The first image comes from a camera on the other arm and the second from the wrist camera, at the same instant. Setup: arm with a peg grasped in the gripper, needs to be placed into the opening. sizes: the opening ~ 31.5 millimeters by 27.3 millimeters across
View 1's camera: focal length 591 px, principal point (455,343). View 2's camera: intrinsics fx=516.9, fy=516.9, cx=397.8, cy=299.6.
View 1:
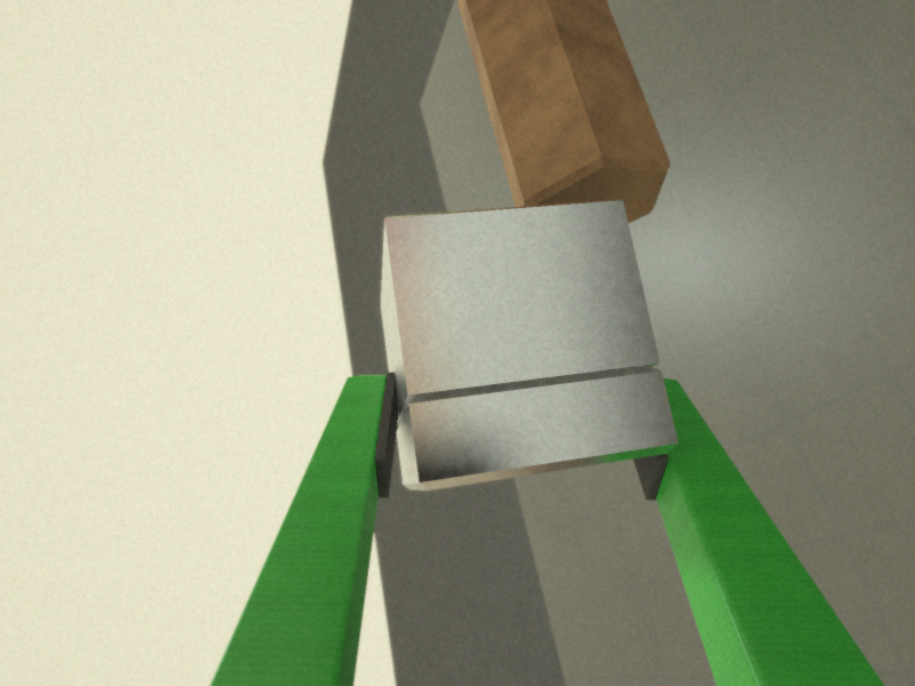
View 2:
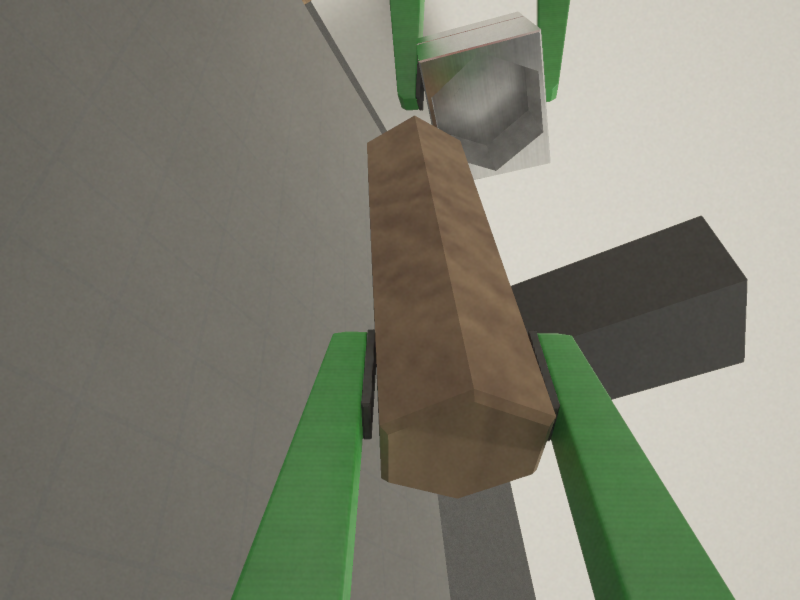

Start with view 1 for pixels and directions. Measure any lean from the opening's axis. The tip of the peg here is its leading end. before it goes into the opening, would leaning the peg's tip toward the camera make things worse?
yes

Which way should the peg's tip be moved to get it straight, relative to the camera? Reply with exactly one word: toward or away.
away

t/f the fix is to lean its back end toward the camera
true

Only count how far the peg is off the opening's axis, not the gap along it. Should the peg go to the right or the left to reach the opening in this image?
The left

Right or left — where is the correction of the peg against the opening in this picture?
Left

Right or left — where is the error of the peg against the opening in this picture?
Right

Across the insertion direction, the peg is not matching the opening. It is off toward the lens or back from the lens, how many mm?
Back from the lens, 12 mm.

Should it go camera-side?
Yes.

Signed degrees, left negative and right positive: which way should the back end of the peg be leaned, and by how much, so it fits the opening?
+5°

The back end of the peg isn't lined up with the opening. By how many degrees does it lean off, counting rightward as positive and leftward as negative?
-5°
